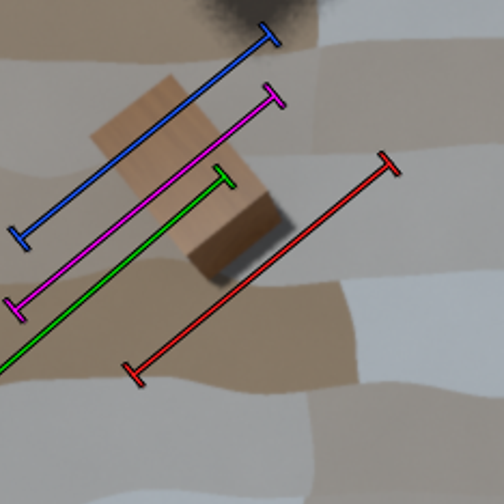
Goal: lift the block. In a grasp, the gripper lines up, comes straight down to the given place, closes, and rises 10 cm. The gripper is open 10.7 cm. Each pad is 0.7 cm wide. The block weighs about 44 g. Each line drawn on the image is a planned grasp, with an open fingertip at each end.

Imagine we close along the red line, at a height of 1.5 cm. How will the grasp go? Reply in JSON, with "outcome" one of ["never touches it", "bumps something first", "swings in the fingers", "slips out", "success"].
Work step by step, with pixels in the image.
Open fingertips: (133, 375) and (389, 163)
Way in: clear.
Between the pads: nothing. They close 0.8 cm to the side of it.
Answer: {"outcome": "never touches it"}
